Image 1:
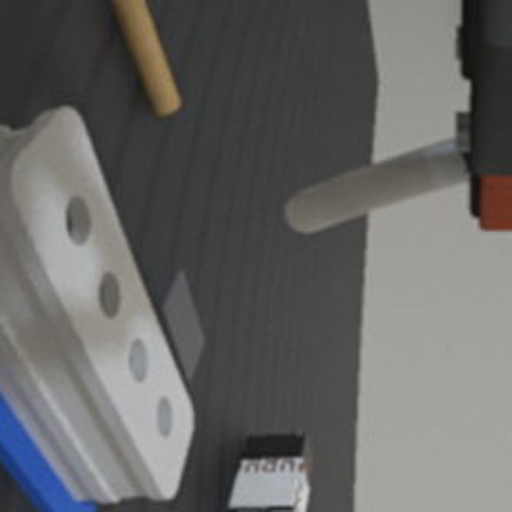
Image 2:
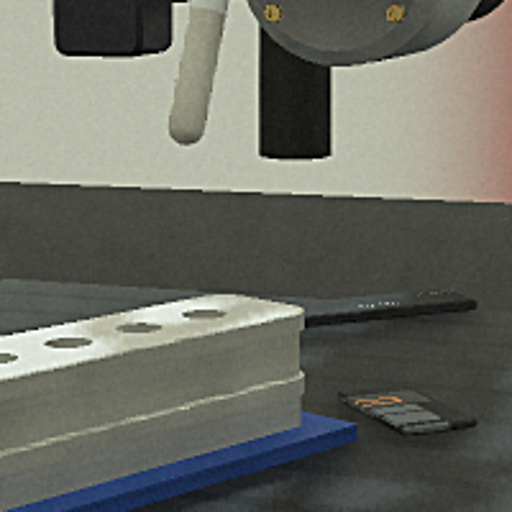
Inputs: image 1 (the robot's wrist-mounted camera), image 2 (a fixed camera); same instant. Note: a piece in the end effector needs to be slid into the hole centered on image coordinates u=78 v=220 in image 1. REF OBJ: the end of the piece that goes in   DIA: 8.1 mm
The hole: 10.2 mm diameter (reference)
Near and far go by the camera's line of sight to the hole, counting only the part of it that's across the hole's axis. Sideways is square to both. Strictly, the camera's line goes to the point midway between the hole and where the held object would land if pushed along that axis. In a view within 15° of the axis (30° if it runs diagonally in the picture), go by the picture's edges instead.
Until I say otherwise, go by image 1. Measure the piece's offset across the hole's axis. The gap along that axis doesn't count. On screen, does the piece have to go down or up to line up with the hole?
Up

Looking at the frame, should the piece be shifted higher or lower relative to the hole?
Higher

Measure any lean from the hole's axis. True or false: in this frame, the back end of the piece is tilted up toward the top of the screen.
True

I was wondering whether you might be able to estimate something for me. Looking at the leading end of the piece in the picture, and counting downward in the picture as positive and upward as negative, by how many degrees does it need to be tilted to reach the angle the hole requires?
-15.8°

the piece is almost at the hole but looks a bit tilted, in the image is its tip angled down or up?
its tip is angled down.

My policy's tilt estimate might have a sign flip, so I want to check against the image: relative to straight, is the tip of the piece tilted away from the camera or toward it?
The tip is tilted away from the camera.

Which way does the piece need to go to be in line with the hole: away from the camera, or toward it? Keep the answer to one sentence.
It needs to go toward the camera.

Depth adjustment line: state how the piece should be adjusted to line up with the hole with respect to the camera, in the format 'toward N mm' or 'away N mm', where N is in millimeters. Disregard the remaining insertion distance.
toward 7 mm
